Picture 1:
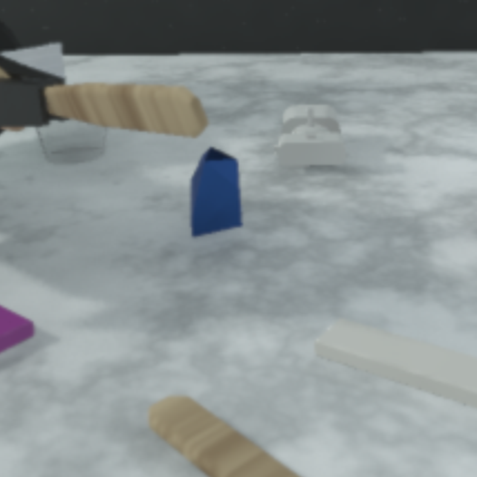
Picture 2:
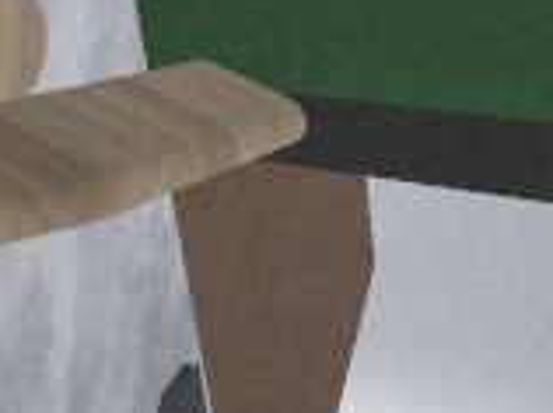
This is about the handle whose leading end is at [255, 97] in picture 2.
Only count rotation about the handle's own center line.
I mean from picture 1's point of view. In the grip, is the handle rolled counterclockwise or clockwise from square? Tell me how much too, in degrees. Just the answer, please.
counterclockwise, 18°

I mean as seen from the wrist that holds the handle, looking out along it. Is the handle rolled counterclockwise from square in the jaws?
no

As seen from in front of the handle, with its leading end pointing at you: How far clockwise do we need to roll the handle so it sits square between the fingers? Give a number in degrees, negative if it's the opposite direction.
18

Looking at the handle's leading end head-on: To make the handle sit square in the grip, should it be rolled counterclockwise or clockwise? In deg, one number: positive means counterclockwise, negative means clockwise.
-18
